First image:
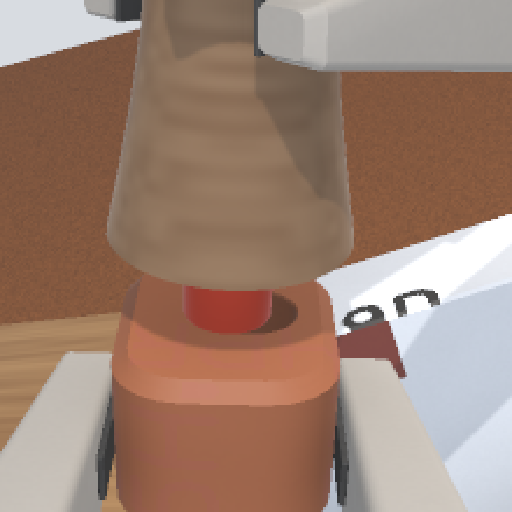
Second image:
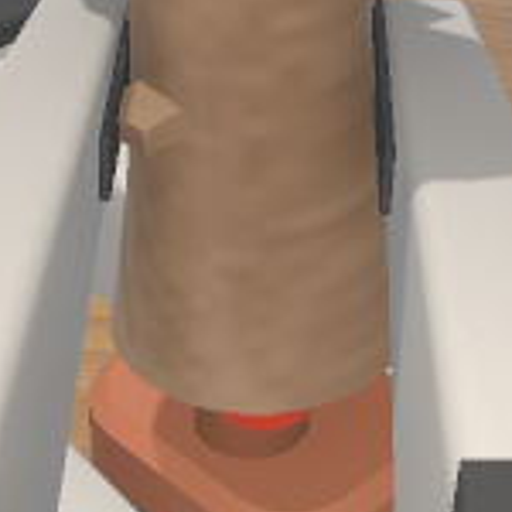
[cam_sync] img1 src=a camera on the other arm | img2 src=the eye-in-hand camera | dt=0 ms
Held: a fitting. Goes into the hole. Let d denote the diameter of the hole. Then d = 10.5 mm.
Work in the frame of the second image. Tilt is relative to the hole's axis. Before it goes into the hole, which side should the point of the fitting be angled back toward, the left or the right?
It should be angled back toward the left.

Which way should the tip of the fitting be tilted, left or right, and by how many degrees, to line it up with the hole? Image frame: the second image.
Left, 2 degrees

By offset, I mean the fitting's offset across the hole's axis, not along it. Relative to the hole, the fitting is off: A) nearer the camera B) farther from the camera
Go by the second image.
B

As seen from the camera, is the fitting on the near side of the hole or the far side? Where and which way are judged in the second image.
far

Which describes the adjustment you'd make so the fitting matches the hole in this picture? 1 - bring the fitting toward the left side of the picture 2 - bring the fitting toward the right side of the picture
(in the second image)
1

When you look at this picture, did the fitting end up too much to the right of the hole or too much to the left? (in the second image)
right
